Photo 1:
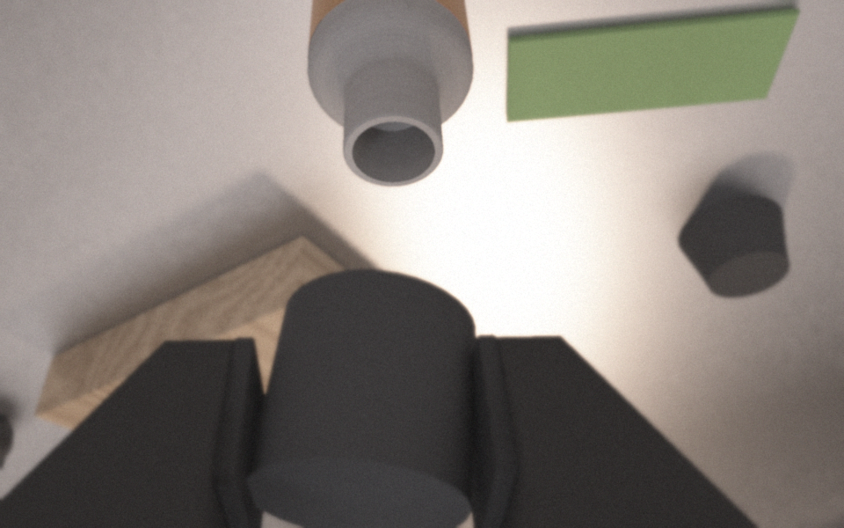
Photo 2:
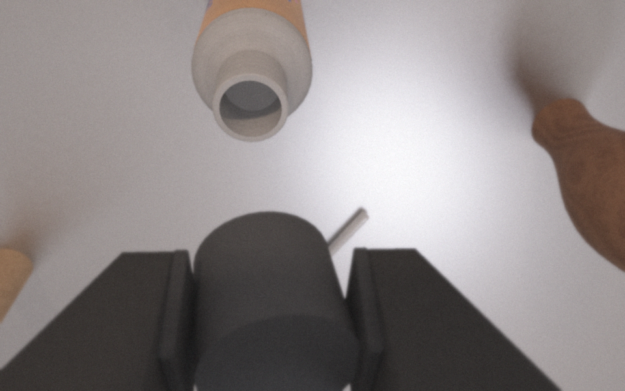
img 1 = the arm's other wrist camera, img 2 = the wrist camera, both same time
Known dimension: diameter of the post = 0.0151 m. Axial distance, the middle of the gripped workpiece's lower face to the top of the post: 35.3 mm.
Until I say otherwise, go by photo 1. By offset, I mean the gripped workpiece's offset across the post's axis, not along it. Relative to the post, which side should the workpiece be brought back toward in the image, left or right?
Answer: Right

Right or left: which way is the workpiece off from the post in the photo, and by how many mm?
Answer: Left, 2.1 mm

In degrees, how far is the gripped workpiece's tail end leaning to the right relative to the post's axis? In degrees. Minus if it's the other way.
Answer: -7

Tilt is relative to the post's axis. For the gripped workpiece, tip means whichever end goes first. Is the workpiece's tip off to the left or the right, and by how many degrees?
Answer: The right, 7°

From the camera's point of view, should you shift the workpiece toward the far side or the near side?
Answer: The far side

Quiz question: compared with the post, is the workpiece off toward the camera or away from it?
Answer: Toward it
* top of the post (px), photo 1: (393,153)
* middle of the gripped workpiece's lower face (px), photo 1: (380,325)
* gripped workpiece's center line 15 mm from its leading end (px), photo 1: (363,457)
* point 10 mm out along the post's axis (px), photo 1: (395,203)
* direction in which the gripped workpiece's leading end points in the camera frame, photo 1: [0.07, -0.79, 0.61]
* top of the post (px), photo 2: (250,109)
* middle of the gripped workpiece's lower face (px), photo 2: (262,263)
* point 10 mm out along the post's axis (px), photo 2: (249,134)
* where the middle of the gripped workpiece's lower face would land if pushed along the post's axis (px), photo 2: (263,145)
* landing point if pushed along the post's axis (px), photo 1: (378,109)
